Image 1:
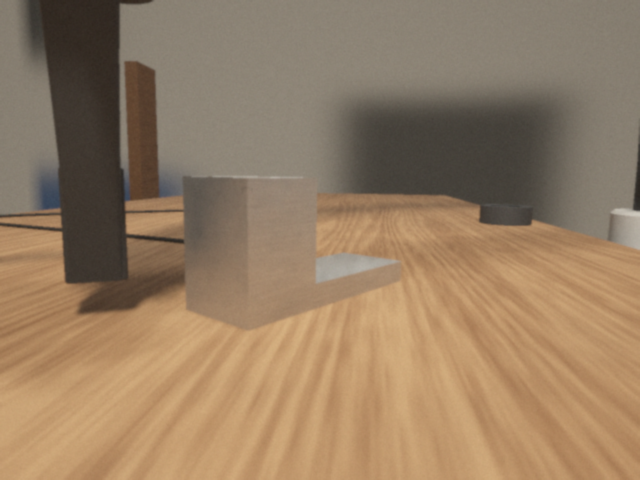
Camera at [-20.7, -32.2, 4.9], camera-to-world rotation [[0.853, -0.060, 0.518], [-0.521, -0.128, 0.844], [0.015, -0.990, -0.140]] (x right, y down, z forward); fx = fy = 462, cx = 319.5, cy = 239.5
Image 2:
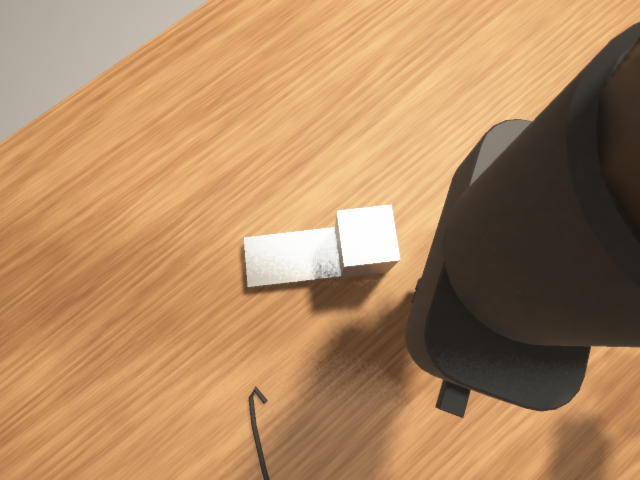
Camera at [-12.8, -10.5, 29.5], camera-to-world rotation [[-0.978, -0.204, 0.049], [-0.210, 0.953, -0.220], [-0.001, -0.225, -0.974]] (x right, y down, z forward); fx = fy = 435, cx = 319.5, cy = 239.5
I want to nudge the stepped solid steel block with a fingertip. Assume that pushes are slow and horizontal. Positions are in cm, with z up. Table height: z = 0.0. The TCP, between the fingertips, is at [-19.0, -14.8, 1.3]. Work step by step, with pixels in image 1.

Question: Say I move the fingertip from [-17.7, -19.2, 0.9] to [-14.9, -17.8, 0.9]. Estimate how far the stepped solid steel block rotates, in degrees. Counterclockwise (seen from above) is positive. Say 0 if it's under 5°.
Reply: Center of mass: [276, 254]
Path: [170, 314] to [243, 291]
Looking along the push, its line passes 0.3 cm right of the center of mass.
That leaves almost no lever to turn it.
Answer: 0
